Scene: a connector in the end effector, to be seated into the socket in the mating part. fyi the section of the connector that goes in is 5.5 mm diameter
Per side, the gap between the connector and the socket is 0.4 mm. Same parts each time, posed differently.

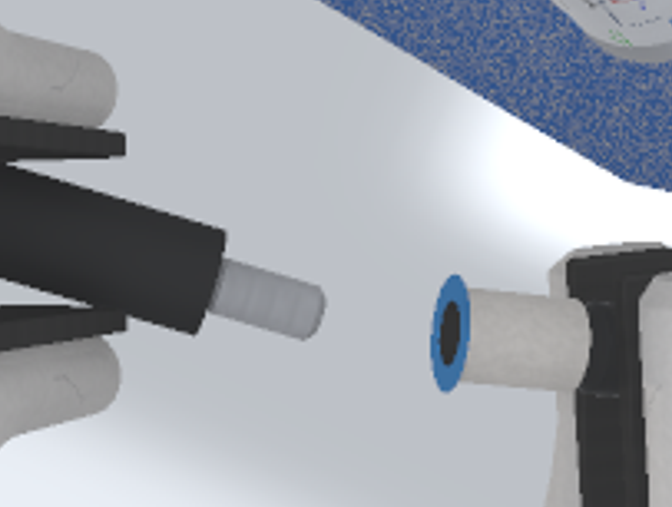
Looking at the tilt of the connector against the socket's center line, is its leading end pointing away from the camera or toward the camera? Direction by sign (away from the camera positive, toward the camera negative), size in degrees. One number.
-2

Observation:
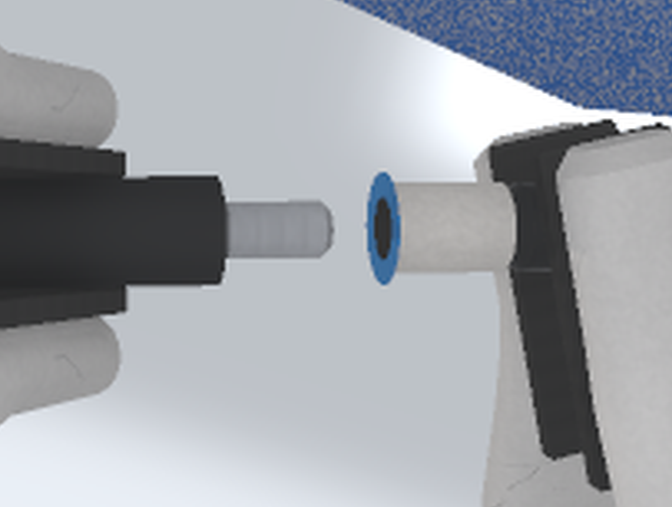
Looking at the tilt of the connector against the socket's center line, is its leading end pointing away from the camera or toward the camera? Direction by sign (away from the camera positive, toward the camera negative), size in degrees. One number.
0

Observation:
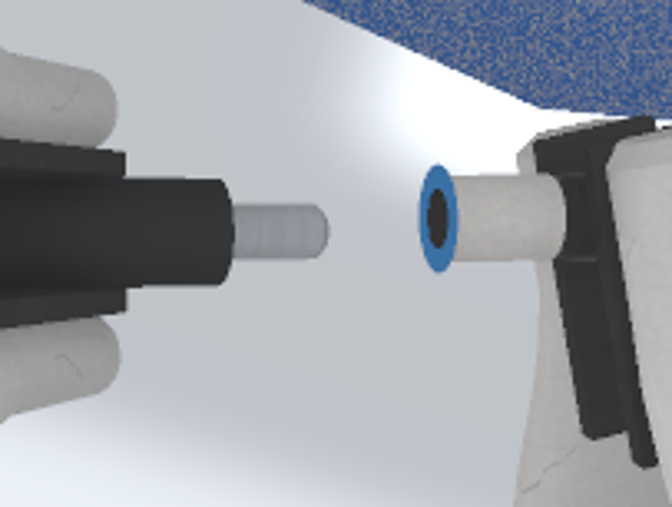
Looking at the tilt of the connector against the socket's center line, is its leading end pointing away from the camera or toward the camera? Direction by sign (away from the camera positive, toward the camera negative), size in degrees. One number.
+7

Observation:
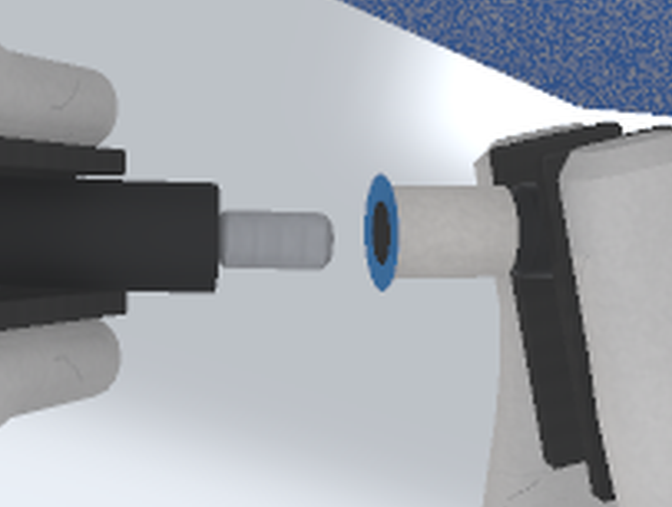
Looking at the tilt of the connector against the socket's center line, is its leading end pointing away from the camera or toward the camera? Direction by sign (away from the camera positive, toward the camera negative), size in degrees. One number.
-5

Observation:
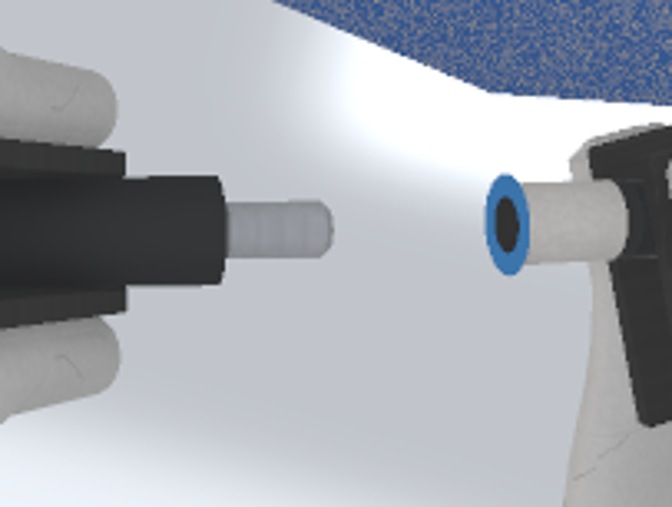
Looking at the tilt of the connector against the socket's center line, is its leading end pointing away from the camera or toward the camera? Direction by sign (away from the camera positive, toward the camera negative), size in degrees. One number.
-3

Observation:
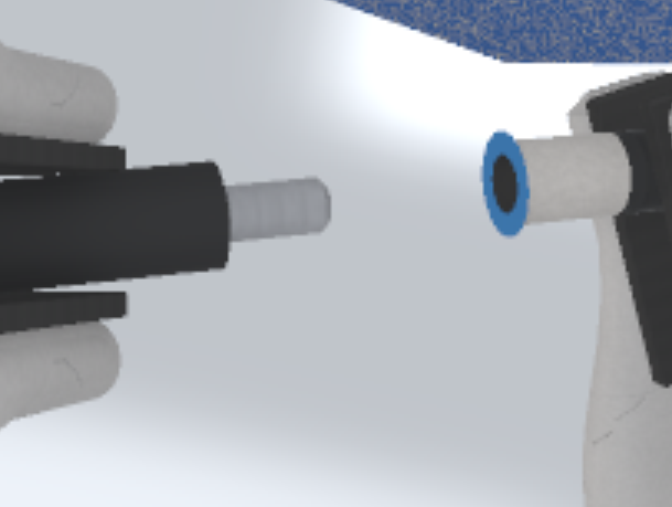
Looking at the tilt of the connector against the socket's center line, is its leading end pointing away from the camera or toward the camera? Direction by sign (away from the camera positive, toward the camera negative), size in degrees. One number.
0

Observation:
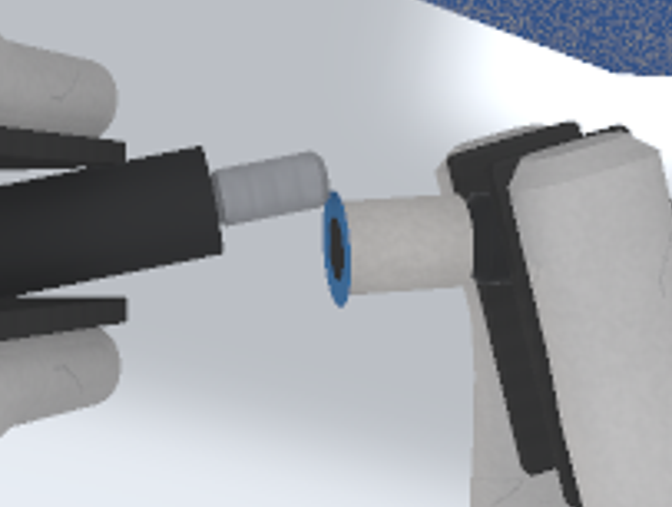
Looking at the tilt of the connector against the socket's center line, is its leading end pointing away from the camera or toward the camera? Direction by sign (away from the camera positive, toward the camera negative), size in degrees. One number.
-5
